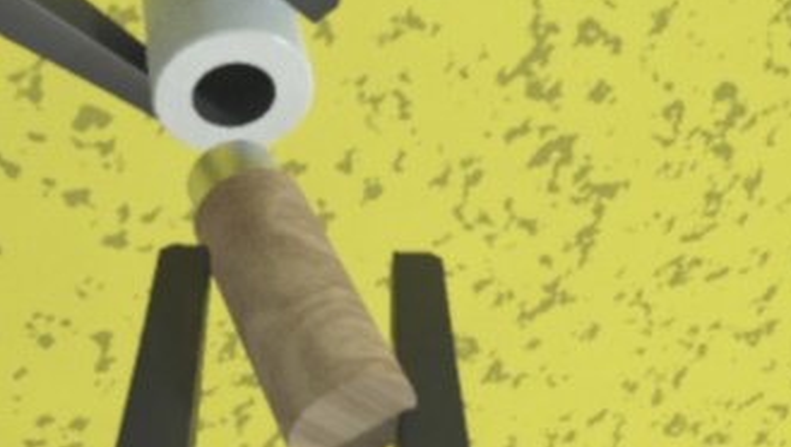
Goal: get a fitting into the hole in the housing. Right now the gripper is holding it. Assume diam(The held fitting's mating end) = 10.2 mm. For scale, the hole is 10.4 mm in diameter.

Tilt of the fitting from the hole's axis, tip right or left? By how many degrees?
Left, 11°
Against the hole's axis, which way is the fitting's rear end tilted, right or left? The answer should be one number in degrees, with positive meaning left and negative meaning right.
-11
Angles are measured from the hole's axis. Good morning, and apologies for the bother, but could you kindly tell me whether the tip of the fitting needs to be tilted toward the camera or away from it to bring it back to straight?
Toward
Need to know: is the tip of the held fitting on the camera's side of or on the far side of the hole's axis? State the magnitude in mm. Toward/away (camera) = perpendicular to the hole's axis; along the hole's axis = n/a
Camera's side, 2.2 mm
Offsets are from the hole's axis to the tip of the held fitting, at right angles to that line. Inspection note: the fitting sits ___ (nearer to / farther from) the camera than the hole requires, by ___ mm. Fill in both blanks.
Nearer to, 2.2 mm
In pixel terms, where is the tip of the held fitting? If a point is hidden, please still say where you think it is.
(230, 175)
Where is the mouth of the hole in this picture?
(234, 95)
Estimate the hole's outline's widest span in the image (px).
86 px
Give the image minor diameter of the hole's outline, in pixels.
65 px
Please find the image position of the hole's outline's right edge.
(276, 88)
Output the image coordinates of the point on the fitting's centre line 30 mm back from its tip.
(327, 373)
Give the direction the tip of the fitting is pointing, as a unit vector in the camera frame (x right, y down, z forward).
[-0.38, -0.61, 0.69]
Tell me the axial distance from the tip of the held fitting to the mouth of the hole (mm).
15.6 mm
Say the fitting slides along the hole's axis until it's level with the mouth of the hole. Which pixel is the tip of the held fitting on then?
(215, 84)
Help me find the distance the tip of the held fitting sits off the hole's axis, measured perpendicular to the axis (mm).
3.0 mm
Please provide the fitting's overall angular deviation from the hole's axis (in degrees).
12°
